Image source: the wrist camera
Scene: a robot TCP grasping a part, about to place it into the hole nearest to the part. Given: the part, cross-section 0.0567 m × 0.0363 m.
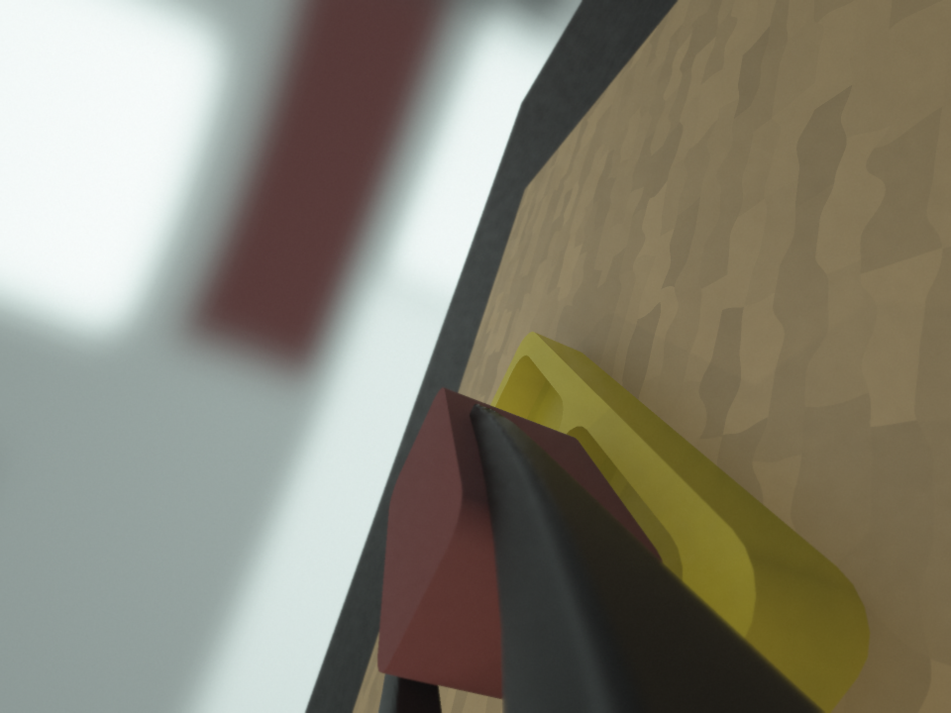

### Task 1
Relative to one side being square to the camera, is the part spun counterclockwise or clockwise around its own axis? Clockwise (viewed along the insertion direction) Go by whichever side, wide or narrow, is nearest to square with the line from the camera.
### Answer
clockwise
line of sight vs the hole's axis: 59°
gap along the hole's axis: 2 mm
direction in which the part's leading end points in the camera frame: [0.90, 0.37, 0.24]
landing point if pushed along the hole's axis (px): (580, 552)
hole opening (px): (576, 548)
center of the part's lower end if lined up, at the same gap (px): (569, 546)
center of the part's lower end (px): (572, 549)
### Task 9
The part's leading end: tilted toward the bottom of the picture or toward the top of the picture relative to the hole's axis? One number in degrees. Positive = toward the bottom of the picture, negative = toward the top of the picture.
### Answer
0
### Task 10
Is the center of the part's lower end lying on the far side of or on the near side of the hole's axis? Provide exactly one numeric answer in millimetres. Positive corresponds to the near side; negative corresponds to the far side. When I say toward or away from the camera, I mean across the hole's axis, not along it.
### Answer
2
